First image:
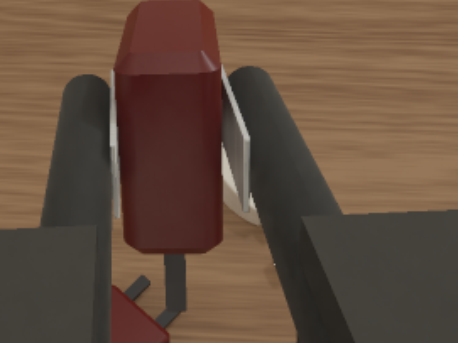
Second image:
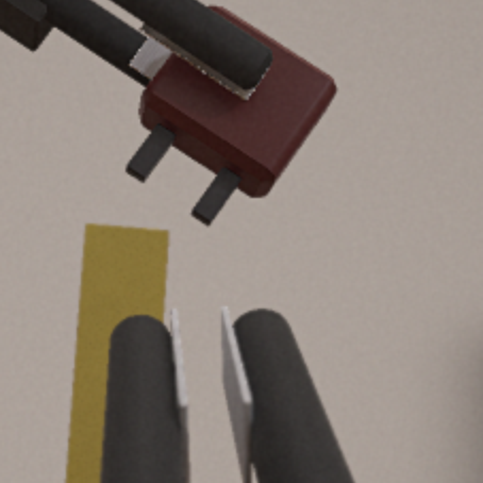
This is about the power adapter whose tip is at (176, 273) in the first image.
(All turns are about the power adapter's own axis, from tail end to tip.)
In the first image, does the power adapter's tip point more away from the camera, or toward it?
Away

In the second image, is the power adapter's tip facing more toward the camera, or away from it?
Toward
